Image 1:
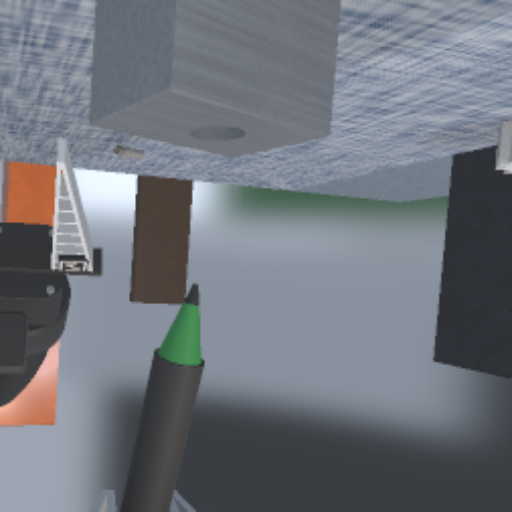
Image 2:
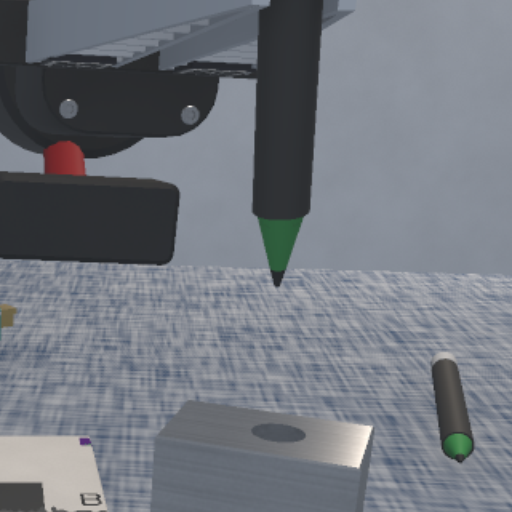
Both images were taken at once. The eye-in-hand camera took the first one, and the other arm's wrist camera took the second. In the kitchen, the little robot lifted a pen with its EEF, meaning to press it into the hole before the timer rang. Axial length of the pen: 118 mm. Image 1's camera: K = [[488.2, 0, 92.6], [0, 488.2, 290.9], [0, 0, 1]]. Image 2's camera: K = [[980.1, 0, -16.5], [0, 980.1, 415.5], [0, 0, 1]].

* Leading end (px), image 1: [195, 284]
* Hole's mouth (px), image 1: [217, 133]
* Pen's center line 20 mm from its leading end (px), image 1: [174, 379]
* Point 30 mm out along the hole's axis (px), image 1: [206, 287]
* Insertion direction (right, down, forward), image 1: [0.06, -1.00, -0.05]
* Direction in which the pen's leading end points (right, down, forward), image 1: [0.17, -0.96, -0.22]
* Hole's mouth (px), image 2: [278, 432]
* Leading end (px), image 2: [277, 286]
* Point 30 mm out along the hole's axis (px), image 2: [294, 285]
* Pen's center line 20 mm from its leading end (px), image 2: [282, 184]
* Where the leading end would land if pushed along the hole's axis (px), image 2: [262, 429]
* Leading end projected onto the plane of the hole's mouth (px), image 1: [206, 130]

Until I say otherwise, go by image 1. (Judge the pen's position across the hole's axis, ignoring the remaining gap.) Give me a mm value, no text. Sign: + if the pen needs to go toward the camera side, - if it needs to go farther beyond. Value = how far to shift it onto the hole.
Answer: -2.6

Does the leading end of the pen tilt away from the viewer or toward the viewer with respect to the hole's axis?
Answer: Toward

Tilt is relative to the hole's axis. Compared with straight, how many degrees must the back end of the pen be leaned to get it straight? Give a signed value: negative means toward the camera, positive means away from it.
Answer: -8°

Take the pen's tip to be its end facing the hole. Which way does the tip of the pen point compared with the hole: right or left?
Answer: Right

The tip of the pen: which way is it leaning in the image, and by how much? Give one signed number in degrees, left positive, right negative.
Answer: -9°
